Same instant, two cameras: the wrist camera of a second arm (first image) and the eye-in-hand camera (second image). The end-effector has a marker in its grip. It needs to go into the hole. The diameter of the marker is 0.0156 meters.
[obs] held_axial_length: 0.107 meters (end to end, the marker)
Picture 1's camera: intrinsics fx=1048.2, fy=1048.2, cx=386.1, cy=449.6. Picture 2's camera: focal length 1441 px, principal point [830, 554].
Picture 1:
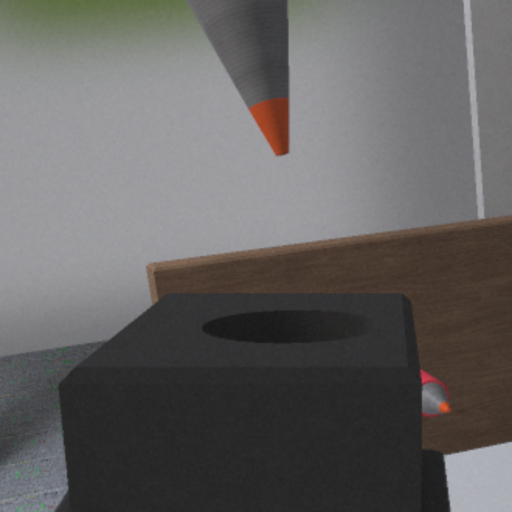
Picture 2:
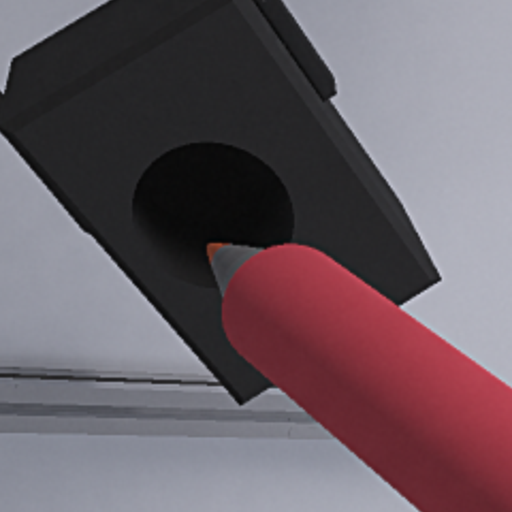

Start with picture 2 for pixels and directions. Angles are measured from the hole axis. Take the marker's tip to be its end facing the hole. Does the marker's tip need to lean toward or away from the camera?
It needs to lean away from the camera.

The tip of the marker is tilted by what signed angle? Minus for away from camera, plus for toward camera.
+3°

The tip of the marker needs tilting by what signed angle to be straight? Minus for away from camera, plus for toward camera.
-3°

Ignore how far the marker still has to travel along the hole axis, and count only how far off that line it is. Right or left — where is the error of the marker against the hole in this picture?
Left

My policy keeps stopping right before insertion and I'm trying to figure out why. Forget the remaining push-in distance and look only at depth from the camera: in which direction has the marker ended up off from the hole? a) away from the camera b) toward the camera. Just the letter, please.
b

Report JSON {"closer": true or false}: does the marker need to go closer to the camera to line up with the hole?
{"closer": false}

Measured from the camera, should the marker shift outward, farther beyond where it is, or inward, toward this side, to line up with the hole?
Outward

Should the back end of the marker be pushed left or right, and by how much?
Left, 19°
